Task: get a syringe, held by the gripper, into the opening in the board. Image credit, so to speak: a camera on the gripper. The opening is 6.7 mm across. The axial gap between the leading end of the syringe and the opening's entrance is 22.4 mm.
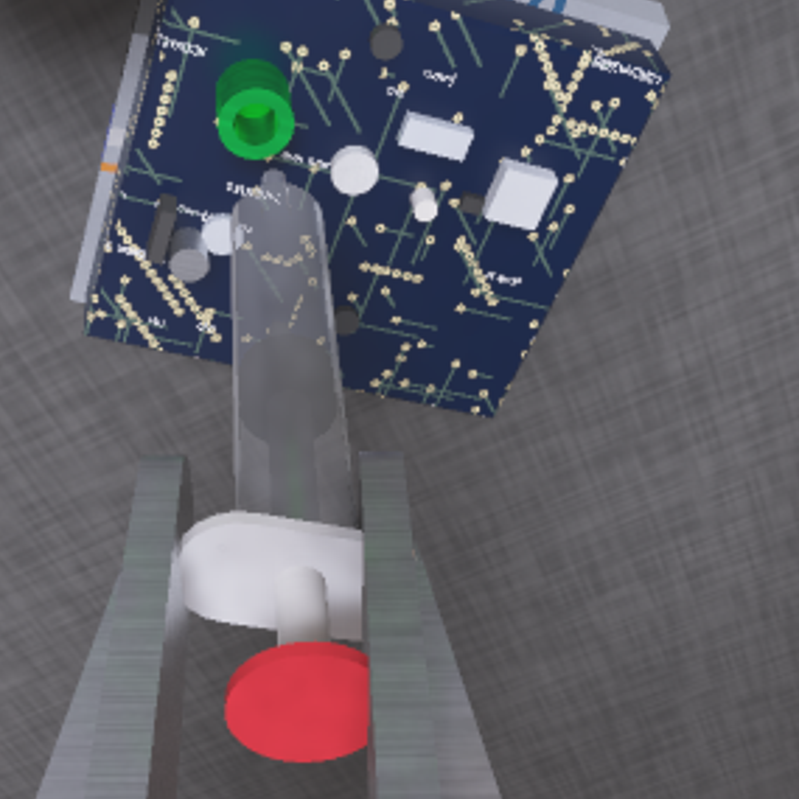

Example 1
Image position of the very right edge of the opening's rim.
(278, 121)
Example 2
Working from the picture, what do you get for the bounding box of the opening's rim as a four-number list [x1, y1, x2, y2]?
[233, 103, 278, 145]
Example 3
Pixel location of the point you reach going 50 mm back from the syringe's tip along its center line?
(289, 414)
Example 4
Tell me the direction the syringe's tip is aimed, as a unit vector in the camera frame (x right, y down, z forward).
[-0.04, -0.68, 0.73]
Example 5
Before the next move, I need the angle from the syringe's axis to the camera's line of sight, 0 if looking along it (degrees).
29 deg
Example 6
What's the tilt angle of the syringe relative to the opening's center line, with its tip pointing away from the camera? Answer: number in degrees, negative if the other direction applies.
1
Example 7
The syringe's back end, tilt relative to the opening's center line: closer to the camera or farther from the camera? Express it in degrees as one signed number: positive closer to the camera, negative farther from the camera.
1
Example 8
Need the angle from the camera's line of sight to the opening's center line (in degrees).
28 deg
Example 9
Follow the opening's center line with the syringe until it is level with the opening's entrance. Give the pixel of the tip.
(263, 99)
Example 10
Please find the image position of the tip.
(273, 179)
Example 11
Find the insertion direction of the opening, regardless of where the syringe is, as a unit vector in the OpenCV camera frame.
[-0.08, -0.69, 0.72]
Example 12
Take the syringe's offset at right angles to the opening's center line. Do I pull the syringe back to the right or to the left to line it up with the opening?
left
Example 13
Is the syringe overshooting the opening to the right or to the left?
right
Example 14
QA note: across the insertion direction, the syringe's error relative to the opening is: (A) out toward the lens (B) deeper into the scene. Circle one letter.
A
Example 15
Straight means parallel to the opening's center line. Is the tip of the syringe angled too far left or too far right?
Too far right
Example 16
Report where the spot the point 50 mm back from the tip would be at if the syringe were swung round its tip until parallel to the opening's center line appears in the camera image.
(305, 419)
